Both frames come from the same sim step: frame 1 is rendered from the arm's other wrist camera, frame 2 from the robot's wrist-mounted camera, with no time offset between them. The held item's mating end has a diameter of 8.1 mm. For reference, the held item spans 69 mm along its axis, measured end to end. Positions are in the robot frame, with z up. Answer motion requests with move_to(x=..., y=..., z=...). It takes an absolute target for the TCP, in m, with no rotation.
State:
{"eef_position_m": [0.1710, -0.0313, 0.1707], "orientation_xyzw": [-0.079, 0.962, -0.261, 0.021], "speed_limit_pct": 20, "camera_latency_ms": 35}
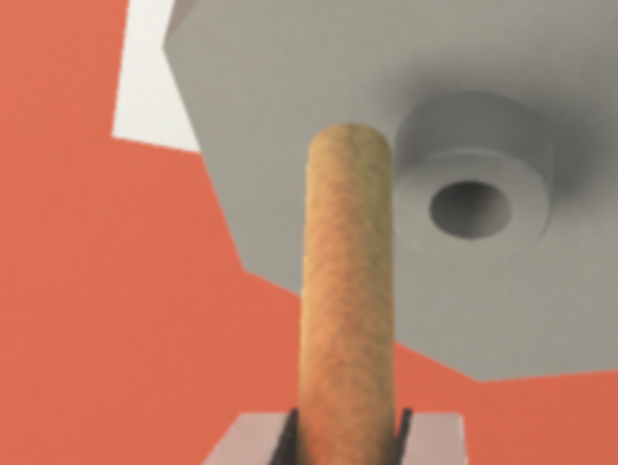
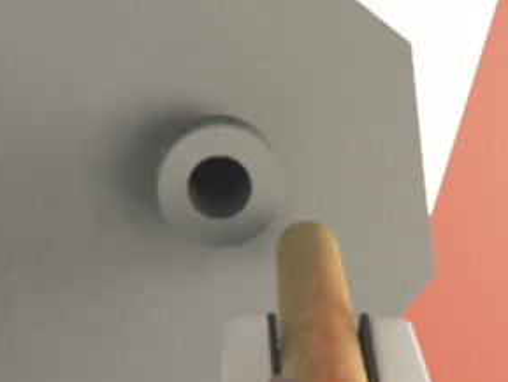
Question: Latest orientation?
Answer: [-0.079, 0.962, -0.261, 0.021]

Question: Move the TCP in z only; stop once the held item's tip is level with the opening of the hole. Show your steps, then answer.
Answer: Now at [0.1710, -0.0313, 0.1707]
Move by [0.0000, 0.0000, -0.0005]
x: 0.1710 + 0.0000 = 0.1710
y: -0.0313 + 0.0000 = -0.0313
z: 0.1707 - 0.0005 = 0.1702
So: move_to(x=0.1710, y=-0.0313, z=0.1702)
